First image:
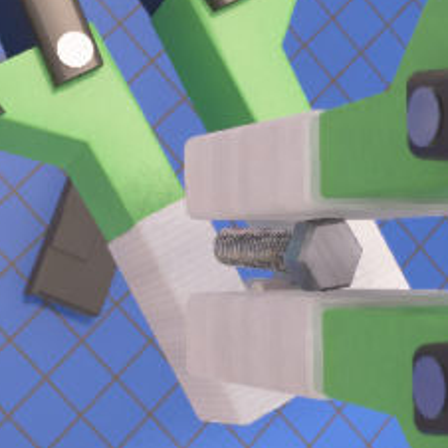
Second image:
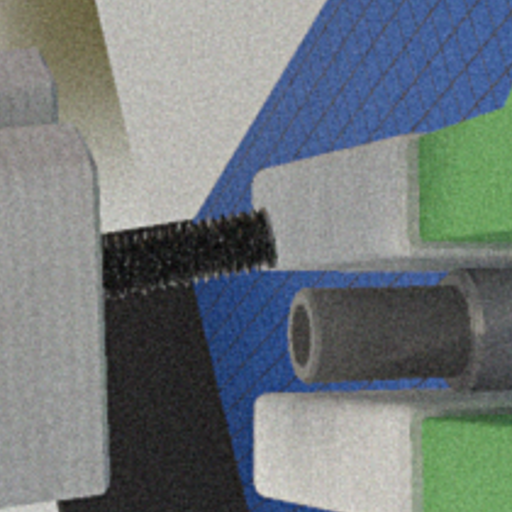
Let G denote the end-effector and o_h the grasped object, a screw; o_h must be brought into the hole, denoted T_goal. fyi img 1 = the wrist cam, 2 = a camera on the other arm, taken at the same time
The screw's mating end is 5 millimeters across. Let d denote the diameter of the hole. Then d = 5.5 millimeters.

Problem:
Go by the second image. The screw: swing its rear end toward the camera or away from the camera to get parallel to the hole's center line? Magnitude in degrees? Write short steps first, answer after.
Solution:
If it were straight, the screw would be seen about 73° from end-on
It's seen about 82° from end-on
Its rear end leans 82 - 73 = 9° away from the camera, so its tip points toward the camera
Final answer: Toward, 9 degrees
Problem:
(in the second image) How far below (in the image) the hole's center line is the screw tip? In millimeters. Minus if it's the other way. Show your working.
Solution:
Tip at (270, 236), hole at (301, 335)
Gap along the axis ≈ 7.1 mm
Pushed straight in, it lands at (357, 236)
Its miss has a component of 98.3 px up in the image
Scale that way ≈ 12.19 px/mm
Offset = 98.3 / 12.19 = 8.1 mm
Final answer: -8.1
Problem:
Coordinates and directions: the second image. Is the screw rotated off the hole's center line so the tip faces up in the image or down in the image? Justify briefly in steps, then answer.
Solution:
Tip at (270, 236)
10 mm back along its center line: (141, 262)
If it were straight, that would be at (141, 238)
The difference has a component of 23.9 px down in the image
At about 13.36 px/mm, that's 23.9 / 13.36 = 1.8 mm
Its rear end leans asin(1.8 / 10) = 10° that way, so its tip points up in the image
Final answer: Up
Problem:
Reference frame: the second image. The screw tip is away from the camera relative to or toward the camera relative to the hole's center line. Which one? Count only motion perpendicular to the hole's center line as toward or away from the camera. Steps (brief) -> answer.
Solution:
The second image: tip at (270, 236), hole at (301, 335)
The first image: tip at (228, 246), hole at (311, 321)
Let g be the gap along the axis, d the offset away from the second image's camera, and s the offset downward in the second image
s ≈ -8.1 mm
In the second image it looks 2.1 mm out along the axis: 0.95 g + 0.3 d + 0.01 s = 2.1
In the first image it looks -8.2 mm across the axis (down is positive): 0.84 d - 0.54 s = -8.2
Solving: g = 7.0 mm, d = -15.0 mm
Final answer: Toward
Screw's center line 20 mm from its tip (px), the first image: (321, 254)
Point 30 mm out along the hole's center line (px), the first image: (411, 332)
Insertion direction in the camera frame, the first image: [-0.33, 0.07, 0.94]
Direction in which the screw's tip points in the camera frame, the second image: [0.96, -0.19, 0.20]
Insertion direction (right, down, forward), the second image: [0.94, -0.01, 0.34]
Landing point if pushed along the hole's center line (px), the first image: (211, 247)
